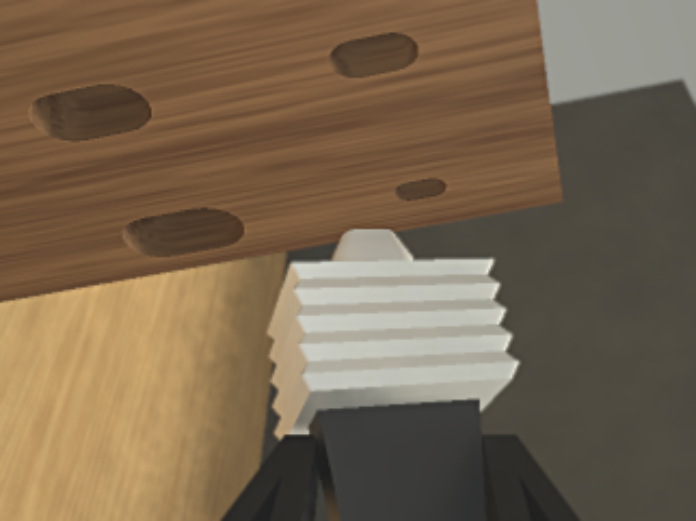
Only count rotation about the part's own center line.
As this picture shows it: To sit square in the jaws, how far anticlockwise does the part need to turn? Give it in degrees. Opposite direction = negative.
+15
